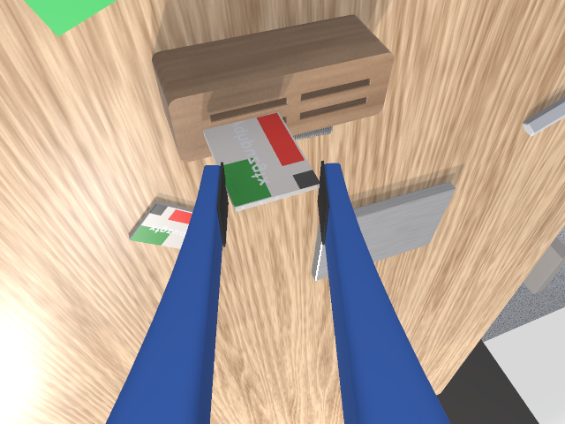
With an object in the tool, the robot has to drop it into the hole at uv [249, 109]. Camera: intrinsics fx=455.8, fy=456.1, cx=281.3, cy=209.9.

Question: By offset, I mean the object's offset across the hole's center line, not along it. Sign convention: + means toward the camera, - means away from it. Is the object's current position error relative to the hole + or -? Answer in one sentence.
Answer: The error is -.
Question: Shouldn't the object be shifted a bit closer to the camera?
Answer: Yes
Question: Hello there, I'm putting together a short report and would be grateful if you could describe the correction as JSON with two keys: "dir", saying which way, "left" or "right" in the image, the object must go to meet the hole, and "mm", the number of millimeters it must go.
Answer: {"dir": "right", "mm": 4.1}
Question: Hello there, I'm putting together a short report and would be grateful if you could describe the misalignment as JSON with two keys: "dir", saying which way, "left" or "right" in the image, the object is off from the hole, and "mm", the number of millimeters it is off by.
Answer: {"dir": "left", "mm": 4.1}
